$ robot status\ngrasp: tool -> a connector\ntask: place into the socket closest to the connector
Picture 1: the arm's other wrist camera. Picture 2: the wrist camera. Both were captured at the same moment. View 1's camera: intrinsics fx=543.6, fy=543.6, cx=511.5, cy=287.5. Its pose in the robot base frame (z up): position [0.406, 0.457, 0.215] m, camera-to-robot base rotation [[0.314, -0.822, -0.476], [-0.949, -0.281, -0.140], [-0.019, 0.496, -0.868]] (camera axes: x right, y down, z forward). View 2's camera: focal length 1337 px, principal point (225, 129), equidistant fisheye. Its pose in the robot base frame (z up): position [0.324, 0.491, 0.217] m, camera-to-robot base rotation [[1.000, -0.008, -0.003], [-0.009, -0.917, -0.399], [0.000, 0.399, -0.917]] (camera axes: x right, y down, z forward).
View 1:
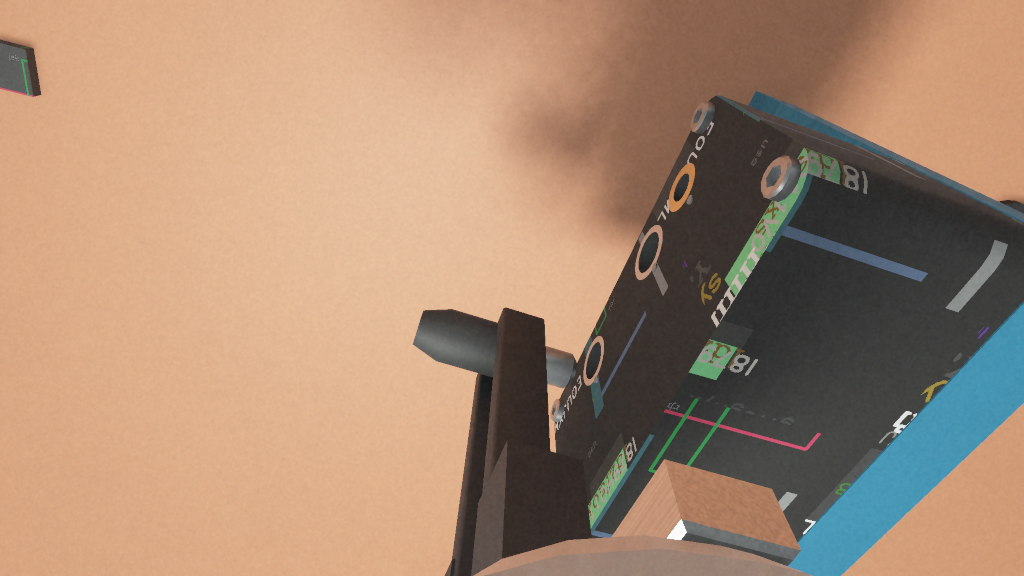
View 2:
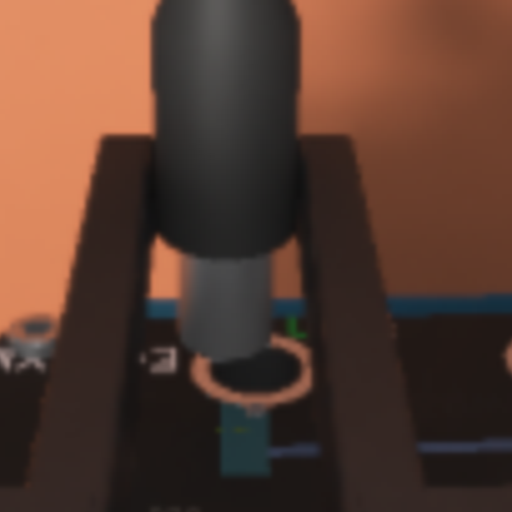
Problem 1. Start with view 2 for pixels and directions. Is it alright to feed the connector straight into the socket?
No. Move the connector 0.0032 m right and 0.0034 m away from the camera. Then guide it straight in.
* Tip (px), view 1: (572, 372)
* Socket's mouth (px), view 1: (593, 360)
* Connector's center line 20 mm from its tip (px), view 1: (501, 351)
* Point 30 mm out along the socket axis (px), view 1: (487, 330)
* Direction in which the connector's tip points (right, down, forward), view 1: [0.95, 0.29, 0.14]
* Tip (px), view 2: (225, 345)
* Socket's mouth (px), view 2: (256, 368)
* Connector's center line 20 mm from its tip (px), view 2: (225, 172)
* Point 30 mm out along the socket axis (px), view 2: (256, 114)
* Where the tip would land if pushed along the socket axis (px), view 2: (226, 386)
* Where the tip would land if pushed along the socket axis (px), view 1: (590, 377)

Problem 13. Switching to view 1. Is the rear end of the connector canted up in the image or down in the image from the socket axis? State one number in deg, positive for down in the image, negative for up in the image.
-1
